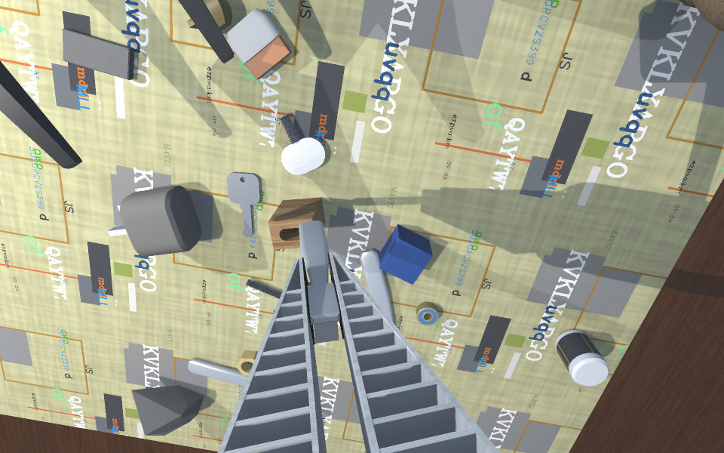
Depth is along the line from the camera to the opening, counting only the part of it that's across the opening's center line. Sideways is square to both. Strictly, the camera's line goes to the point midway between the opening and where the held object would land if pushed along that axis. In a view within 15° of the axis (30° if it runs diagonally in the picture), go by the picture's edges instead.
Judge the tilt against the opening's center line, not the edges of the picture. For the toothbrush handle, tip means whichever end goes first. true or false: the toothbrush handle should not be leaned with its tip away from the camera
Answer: true

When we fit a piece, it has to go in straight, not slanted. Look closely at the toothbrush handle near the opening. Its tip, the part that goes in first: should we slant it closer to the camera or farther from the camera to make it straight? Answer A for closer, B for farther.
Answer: A

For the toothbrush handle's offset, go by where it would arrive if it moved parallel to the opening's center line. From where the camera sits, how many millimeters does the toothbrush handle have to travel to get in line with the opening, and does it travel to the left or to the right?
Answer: 7.6 mm, to the left

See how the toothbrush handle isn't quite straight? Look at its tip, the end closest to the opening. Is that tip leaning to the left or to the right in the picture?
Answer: Left

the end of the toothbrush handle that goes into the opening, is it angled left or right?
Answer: left

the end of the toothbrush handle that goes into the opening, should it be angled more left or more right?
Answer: right

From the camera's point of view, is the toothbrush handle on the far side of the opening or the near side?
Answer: The near side
